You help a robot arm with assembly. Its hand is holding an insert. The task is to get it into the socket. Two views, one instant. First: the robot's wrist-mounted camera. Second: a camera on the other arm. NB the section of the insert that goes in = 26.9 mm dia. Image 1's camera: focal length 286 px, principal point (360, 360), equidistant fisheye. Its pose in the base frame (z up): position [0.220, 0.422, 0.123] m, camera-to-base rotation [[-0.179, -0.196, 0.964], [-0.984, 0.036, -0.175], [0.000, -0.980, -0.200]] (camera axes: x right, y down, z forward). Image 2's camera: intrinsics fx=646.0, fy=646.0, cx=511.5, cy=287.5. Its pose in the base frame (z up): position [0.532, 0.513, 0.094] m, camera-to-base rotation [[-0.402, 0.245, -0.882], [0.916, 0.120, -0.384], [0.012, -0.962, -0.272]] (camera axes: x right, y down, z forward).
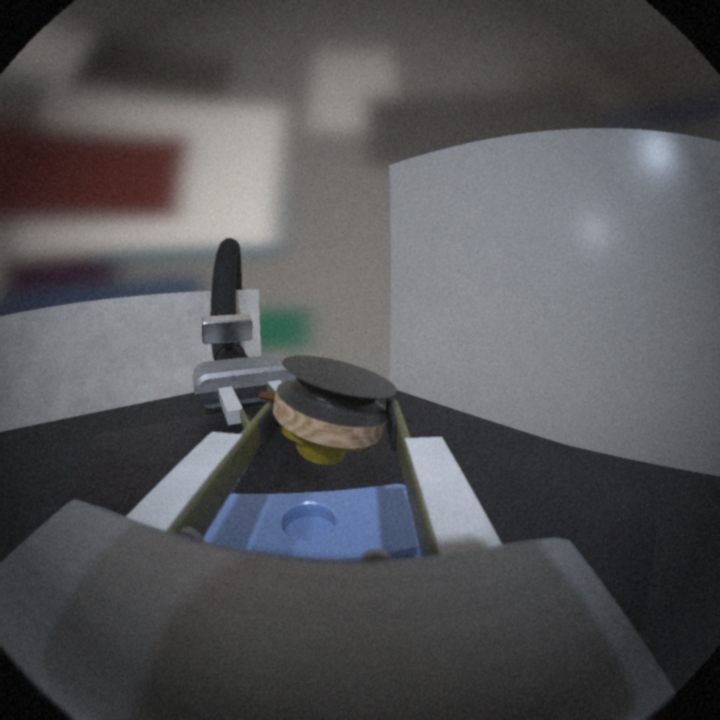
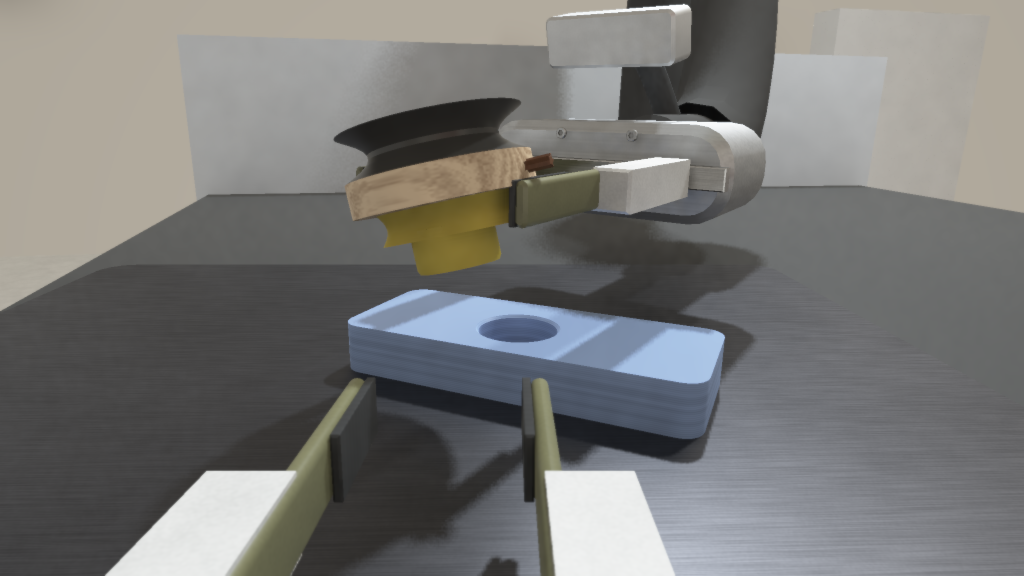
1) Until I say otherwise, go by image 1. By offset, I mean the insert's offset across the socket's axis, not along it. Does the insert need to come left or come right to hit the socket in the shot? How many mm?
Left, 9.7 mm
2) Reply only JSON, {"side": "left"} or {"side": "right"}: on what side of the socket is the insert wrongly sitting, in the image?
{"side": "right"}
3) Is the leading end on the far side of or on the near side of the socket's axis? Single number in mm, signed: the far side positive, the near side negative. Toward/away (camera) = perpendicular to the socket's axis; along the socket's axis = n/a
24.9
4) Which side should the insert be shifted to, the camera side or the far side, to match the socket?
The camera side, 24.9 mm.
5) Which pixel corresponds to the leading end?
(320, 451)
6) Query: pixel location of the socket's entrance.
(308, 519)
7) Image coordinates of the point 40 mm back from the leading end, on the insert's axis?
(337, 383)
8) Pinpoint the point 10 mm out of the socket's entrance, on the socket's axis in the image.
(306, 505)
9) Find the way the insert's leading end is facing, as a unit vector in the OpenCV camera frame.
[-0.26, 0.95, 0.19]
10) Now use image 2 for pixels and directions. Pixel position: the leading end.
(460, 266)
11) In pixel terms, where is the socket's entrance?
(517, 327)
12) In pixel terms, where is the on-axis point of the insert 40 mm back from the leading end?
(432, 139)
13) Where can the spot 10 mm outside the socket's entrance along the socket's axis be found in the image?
(518, 300)
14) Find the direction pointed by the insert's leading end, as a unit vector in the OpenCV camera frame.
[0.21, 0.97, 0.13]
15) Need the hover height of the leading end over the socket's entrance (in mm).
26.9 mm
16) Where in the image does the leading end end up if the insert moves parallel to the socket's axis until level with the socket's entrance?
(461, 346)
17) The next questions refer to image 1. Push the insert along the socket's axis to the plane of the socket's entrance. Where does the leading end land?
(323, 490)
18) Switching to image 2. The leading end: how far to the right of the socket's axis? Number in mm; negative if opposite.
-19.2
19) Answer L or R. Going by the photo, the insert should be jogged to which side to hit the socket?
R
